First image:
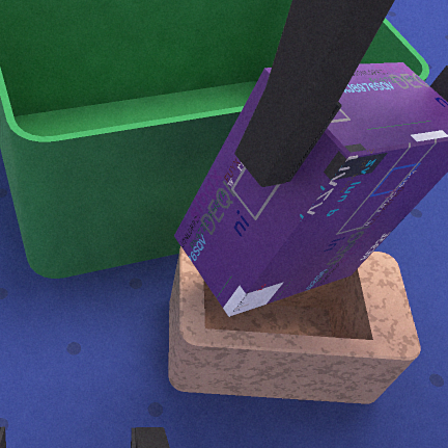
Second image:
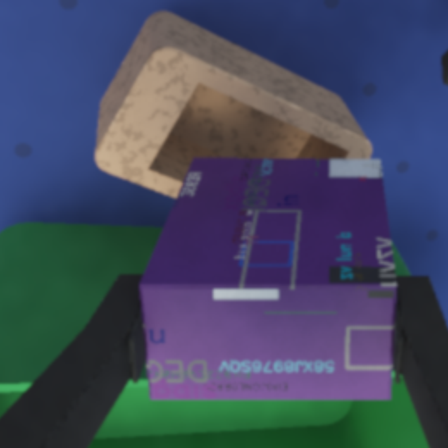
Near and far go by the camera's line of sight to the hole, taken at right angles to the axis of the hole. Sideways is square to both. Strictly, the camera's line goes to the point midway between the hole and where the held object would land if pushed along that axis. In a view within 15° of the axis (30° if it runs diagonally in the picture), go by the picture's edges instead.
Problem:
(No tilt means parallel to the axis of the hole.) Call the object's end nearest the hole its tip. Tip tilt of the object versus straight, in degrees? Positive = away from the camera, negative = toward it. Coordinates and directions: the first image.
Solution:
-11°
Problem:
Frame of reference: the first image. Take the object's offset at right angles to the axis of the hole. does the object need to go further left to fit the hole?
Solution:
no
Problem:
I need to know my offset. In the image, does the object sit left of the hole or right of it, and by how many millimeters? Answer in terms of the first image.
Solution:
Left of it, 10.5 mm
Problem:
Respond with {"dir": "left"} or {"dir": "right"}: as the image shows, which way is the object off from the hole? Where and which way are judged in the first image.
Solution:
{"dir": "left"}
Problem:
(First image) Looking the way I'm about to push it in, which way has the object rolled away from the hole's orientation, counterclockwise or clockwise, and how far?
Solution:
Counterclockwise, 31°.
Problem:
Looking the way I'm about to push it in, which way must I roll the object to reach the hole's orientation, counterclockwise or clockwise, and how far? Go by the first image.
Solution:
Clockwise, 31°.
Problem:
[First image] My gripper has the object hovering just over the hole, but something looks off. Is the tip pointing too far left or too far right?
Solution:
Too far left.
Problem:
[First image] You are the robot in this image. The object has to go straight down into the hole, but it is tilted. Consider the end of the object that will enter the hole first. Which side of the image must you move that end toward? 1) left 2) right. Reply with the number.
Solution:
2
